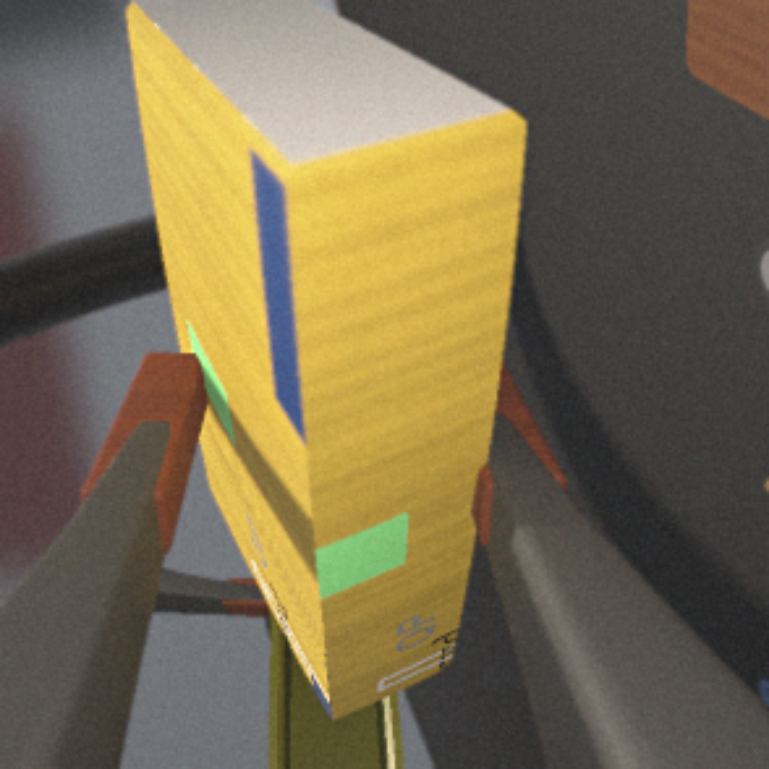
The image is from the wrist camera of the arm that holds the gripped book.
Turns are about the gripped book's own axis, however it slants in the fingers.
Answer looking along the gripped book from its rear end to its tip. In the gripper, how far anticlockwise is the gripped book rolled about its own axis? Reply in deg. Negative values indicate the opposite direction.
+24
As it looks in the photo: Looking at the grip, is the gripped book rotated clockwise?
no
